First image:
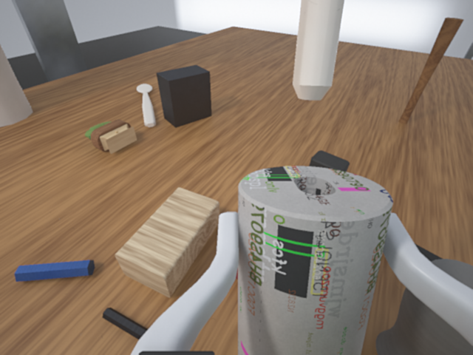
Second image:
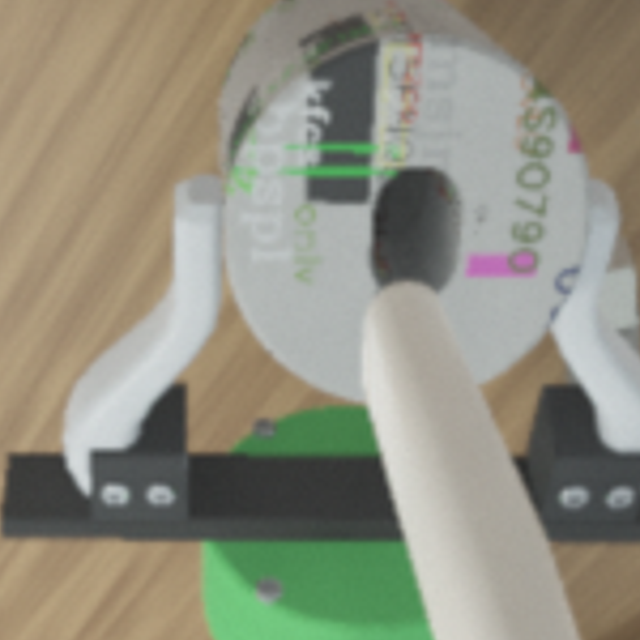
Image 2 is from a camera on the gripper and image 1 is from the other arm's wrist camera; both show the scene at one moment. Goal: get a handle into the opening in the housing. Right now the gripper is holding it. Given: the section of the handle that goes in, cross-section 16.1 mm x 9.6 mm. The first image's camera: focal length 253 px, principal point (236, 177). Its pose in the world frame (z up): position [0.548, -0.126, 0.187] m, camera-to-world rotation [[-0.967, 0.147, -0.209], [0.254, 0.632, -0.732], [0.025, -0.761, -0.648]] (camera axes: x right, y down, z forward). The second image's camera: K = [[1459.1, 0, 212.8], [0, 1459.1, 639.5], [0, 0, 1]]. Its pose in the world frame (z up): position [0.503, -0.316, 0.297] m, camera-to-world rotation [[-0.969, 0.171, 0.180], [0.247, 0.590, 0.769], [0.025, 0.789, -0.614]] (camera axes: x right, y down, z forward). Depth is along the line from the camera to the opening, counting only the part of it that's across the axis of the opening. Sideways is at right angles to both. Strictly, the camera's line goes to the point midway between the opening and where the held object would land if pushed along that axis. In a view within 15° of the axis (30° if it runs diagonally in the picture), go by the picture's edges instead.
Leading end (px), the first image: (309, 98)
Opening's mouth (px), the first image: (313, 185)
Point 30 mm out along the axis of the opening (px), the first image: (322, 97)
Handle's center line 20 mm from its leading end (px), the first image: (318, 23)
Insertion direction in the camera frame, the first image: [0.00, 0.95, 0.32]
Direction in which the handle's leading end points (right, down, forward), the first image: [-0.02, 0.93, 0.37]
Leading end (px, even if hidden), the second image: (397, 333)
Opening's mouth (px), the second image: (415, 235)
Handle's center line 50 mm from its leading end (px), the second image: (467, 525)
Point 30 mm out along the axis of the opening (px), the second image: (445, 298)
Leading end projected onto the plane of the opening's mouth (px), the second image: (374, 267)
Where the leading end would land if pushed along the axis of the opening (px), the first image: (301, 189)
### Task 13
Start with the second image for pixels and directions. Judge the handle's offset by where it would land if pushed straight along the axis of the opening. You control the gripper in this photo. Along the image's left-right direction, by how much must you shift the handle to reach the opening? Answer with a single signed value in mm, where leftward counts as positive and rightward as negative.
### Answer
-7.0 mm
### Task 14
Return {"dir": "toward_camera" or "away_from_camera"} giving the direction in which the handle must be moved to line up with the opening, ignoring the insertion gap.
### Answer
{"dir": "toward_camera"}
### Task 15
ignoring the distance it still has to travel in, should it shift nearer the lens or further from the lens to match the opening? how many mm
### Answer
nearer the lens, 1.7 mm
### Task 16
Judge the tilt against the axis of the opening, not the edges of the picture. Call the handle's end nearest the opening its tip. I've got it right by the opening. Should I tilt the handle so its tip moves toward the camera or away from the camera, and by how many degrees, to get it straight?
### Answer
Tip away from the camera, 3.5°
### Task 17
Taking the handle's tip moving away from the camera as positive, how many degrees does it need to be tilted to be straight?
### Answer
3.5°
